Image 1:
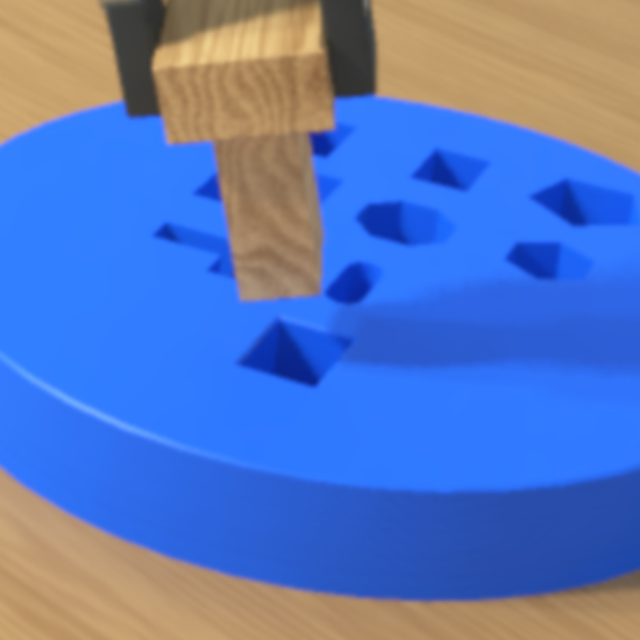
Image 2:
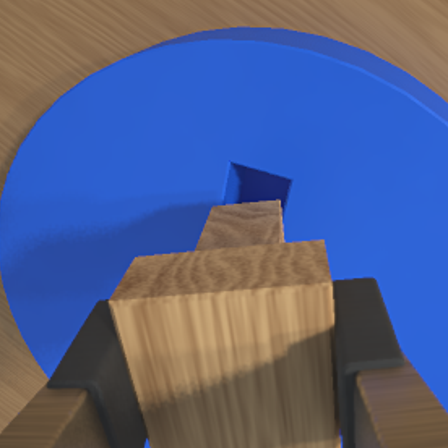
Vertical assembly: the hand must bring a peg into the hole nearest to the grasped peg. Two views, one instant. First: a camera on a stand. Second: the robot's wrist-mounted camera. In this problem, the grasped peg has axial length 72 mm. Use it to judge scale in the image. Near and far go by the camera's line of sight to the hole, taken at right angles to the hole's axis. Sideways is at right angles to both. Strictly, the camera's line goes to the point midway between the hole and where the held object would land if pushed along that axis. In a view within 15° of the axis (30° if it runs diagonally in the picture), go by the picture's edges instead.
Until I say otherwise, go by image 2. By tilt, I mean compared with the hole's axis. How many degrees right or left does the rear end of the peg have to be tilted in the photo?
6.7° left.

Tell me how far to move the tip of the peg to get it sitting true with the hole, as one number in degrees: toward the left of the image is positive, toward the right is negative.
-6.7°

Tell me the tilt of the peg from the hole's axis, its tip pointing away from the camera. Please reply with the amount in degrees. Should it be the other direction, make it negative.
13.4

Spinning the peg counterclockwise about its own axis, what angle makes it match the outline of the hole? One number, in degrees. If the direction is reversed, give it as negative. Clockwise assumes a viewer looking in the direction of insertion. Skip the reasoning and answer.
-19.0

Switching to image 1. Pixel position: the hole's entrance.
[297, 350]

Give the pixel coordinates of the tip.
[283, 269]

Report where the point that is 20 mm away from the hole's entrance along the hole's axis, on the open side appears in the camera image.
[304, 279]

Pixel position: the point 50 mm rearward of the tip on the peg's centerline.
[255, 97]

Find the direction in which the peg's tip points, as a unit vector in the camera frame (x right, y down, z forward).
[0.18, 0.88, 0.44]

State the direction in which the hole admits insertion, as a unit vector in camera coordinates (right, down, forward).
[-0.06, 0.93, 0.35]

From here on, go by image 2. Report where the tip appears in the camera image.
[251, 246]

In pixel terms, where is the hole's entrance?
[251, 209]

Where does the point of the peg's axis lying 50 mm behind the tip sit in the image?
[240, 329]

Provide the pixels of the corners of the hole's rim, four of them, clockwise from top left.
[229, 163], [290, 180], [272, 253], [216, 236]

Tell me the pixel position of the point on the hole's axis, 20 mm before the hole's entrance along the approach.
[234, 238]

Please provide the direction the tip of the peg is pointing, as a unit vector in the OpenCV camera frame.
[0.00, -0.43, 0.90]

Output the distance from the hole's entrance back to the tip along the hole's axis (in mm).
21 mm

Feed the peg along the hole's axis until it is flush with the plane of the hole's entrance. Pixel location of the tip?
[268, 214]

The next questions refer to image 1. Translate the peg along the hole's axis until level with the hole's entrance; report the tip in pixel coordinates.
[275, 343]

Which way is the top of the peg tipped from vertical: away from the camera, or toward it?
toward

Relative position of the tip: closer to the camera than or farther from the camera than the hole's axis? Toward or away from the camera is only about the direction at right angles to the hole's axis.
Farther
